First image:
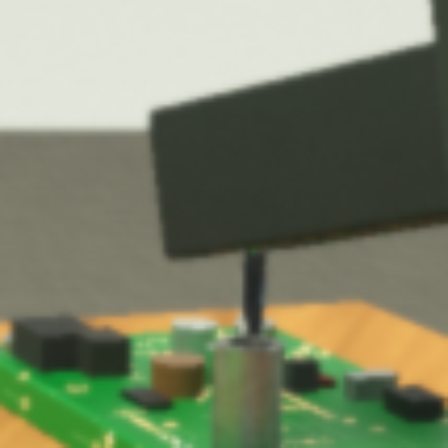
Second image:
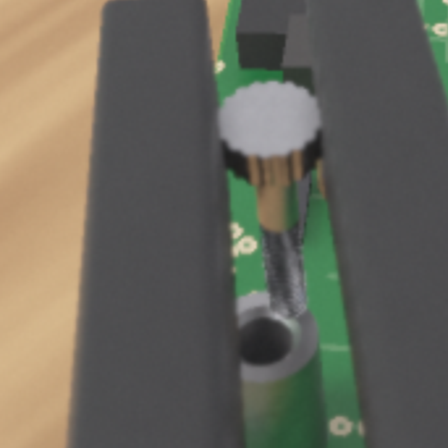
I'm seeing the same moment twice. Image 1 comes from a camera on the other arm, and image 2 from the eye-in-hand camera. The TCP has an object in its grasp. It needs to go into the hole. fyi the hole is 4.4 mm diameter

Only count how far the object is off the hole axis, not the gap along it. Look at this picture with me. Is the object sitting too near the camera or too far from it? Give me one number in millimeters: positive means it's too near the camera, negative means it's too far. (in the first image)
-3.3 mm

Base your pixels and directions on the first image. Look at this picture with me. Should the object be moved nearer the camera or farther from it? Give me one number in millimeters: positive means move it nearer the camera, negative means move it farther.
+3.3 mm
